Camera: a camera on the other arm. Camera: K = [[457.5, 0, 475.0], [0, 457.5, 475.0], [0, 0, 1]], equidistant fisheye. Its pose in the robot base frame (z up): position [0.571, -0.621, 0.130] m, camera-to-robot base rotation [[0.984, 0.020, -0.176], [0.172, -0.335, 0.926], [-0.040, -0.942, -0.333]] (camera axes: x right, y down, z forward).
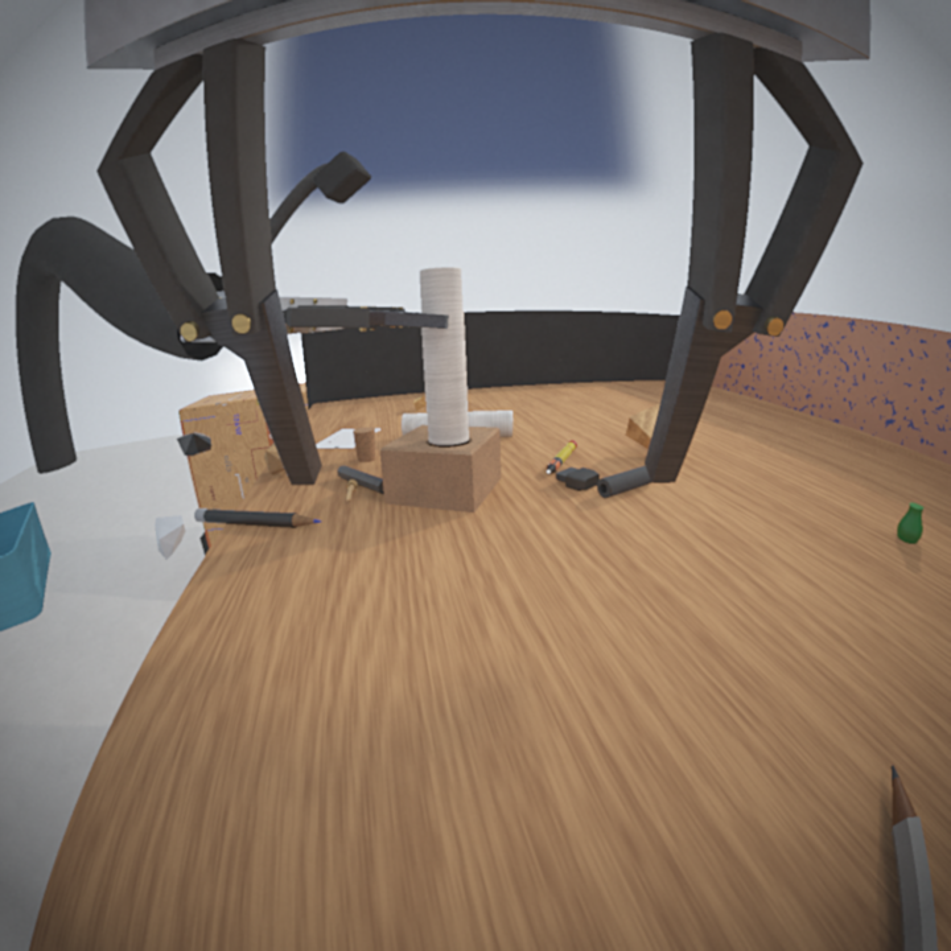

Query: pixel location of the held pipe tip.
[448, 439]
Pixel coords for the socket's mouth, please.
[449, 441]
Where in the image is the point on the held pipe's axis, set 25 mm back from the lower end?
[446, 405]
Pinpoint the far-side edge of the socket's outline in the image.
[448, 436]
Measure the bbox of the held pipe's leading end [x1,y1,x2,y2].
[428, 434, 468, 444]
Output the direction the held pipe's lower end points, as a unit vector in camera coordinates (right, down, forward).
[0.04, 0.94, 0.33]
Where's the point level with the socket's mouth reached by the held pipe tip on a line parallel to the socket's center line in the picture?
[448, 441]
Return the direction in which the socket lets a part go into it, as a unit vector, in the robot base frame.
[0.00, 0.00, -1.00]
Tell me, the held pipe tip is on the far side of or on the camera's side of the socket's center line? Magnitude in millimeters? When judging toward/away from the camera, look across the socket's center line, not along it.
Unclear from this view: probably between 4 mm to the camera's side and 12 mm to the far side. I'd look again from closer, or from another side.
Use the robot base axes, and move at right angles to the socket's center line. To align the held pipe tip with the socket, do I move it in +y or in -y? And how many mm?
Can't tell exactly from this view: probably between 6 mm -y and 6 mm +y. A closer look or another angle would help.
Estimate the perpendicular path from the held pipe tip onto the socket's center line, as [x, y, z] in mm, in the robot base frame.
[0.0, 0.2, 0.0]
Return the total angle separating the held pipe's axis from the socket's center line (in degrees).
0
